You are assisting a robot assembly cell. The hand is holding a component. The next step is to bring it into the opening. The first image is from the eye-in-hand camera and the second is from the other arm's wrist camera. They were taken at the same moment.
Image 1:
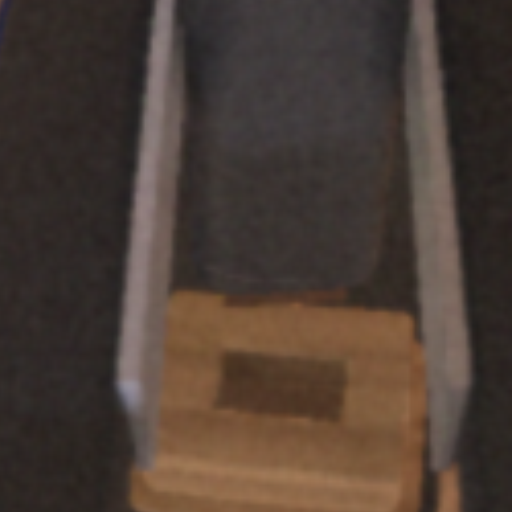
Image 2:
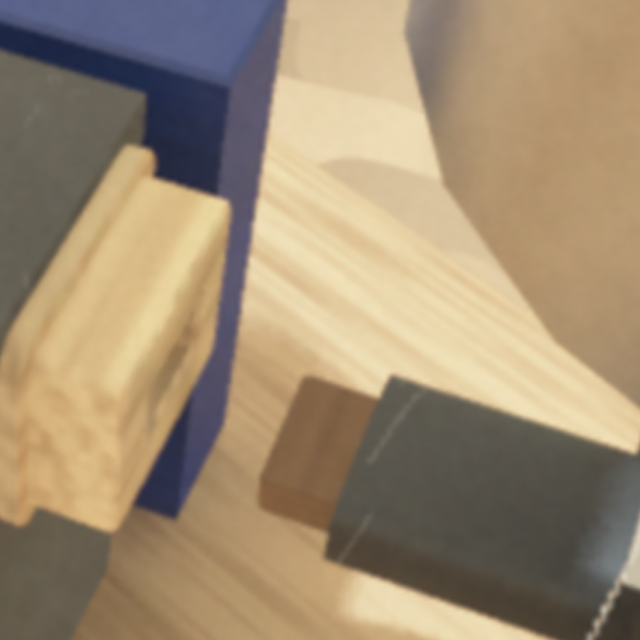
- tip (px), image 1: (282, 279)
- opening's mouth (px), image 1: (282, 382)
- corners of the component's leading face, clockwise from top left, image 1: (223, 258), (335, 252), (342, 300), (227, 307)
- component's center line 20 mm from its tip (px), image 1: (288, 136)
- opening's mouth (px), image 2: (173, 369)
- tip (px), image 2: (279, 440)
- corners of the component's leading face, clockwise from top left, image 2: (302, 376), (298, 408), (257, 505), (259, 475)
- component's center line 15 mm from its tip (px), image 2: (457, 501)
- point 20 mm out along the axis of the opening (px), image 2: (411, 449)
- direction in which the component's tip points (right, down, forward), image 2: [-0.91, -0.34, 0.24]
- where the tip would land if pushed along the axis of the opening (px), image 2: (172, 404)
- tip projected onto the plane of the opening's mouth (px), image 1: (279, 334)
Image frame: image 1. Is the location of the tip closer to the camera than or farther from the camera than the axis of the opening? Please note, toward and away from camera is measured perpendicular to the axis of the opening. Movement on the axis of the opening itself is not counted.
farther
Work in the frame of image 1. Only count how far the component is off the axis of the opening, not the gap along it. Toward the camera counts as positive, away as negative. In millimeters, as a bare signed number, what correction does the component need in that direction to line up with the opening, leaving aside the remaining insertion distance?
5
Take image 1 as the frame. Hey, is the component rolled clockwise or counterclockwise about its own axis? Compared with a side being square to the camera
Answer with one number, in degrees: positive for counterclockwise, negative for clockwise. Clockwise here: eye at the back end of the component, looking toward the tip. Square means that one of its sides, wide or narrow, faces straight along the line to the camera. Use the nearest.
+7
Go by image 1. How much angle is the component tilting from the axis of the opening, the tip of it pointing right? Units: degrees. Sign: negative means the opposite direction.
0
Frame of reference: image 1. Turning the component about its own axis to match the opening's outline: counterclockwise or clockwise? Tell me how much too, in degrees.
12 degrees clockwise
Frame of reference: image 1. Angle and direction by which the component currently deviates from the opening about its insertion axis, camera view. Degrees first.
12° counterclockwise
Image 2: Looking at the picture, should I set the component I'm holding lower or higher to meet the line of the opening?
higher
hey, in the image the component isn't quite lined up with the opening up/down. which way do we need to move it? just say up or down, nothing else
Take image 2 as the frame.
up
